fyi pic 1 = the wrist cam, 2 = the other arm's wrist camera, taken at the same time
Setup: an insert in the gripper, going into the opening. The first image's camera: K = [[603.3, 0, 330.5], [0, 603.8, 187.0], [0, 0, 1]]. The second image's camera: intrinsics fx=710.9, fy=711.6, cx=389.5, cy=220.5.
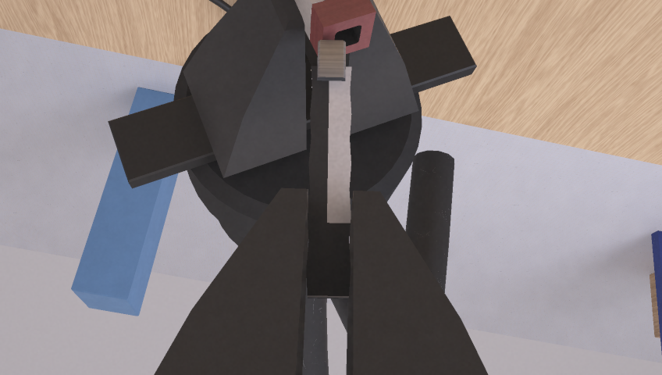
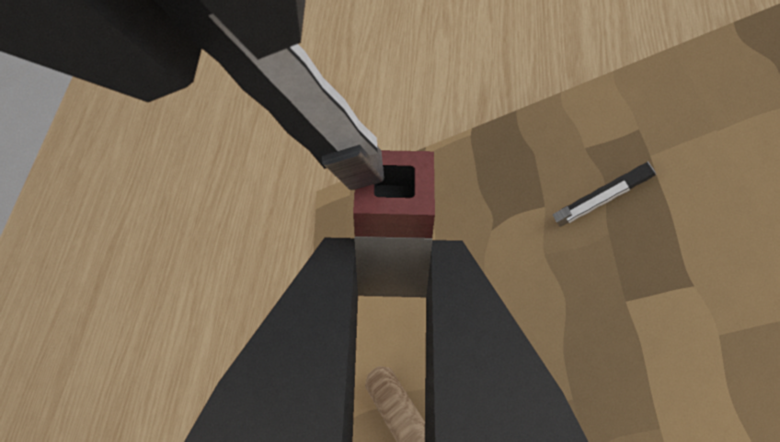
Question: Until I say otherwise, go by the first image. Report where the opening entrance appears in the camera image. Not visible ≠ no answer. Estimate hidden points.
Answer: (347, 37)
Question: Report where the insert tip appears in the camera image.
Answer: (331, 46)
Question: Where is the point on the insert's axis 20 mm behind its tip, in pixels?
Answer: (330, 142)
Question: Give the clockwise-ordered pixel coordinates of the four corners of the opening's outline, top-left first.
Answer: (335, 32), (362, 24), (358, 42), (333, 50)
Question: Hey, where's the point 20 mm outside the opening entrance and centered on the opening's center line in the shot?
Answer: (389, 118)
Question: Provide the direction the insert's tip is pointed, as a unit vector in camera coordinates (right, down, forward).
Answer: [0.01, -0.97, 0.26]
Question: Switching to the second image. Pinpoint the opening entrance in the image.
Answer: (394, 181)
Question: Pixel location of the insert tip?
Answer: (365, 170)
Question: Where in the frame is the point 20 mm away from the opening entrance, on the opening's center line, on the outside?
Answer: (397, 77)
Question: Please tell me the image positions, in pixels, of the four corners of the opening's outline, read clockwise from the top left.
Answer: (374, 164), (415, 165), (415, 198), (373, 197)
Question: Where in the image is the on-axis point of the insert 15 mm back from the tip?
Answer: (314, 114)
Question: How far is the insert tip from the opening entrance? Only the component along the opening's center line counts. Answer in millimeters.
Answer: 1 mm
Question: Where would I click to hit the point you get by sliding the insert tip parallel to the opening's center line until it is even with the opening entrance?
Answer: (365, 176)
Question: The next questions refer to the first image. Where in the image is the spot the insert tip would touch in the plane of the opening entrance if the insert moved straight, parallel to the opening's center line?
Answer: (328, 41)
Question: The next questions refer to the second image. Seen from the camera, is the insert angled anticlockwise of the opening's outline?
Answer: Yes
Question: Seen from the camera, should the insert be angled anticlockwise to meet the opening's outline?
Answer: No
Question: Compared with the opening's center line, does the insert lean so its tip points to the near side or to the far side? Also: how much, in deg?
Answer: 9° to the far side
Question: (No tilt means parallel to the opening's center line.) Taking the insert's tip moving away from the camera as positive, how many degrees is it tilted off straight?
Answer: 9°
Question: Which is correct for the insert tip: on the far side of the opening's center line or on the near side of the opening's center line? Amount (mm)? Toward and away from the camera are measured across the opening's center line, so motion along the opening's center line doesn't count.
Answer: 1 mm to the far side
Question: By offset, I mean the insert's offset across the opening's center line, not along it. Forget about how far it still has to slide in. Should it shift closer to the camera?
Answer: Yes
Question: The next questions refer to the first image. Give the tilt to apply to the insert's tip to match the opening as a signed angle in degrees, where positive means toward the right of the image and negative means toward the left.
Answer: -25°
